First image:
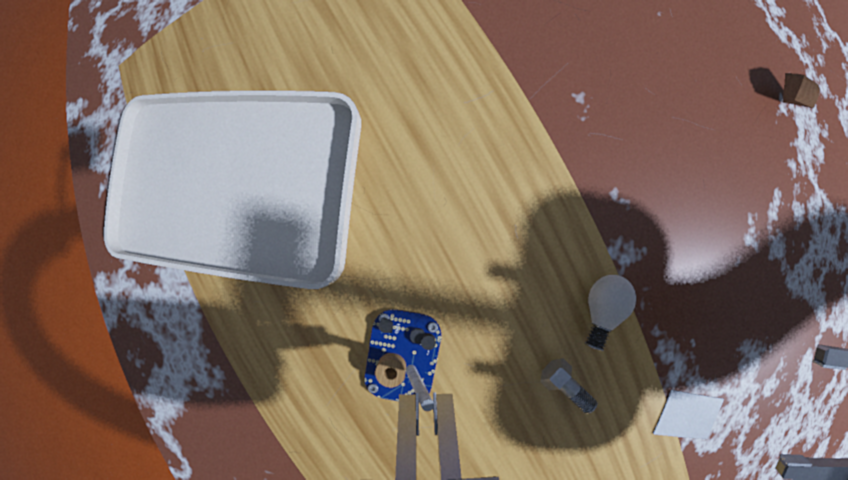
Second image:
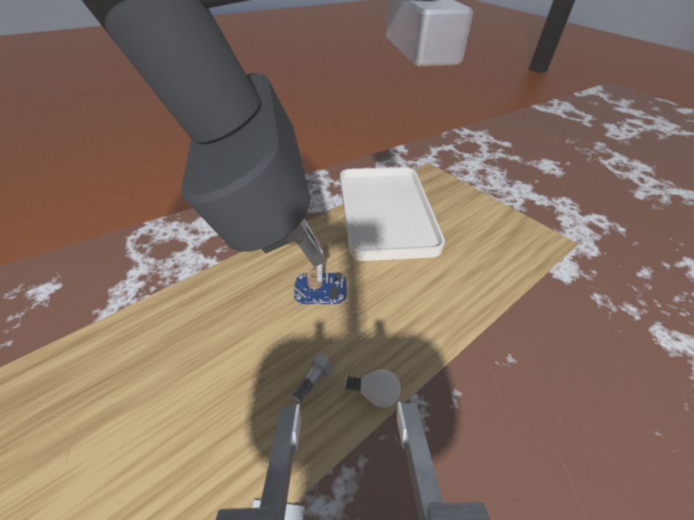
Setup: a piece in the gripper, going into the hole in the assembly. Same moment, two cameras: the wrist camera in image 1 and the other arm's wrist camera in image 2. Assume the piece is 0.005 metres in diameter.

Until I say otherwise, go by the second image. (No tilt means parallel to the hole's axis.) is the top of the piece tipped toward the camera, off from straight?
yes
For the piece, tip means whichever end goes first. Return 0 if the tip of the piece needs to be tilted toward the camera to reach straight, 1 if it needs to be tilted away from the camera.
0
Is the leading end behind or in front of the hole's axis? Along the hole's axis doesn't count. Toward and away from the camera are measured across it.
in front
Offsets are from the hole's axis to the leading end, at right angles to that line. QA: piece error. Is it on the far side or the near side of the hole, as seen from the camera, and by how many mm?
Near side, 10 mm
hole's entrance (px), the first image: [390, 373]
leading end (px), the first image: [410, 369]
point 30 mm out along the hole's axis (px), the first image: [385, 396]
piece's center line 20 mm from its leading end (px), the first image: [417, 383]
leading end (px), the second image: [319, 279]
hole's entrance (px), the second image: [314, 274]
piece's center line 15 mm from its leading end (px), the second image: [319, 270]
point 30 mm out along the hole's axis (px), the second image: [313, 252]
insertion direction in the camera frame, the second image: [-0.02, 0.70, 0.72]
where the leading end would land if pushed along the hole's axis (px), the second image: [319, 282]
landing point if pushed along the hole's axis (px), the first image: [410, 367]
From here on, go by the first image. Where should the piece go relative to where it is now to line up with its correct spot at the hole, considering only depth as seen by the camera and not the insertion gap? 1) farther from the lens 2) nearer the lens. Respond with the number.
1
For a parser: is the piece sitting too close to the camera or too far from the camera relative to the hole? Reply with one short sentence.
It is too close to the camera.
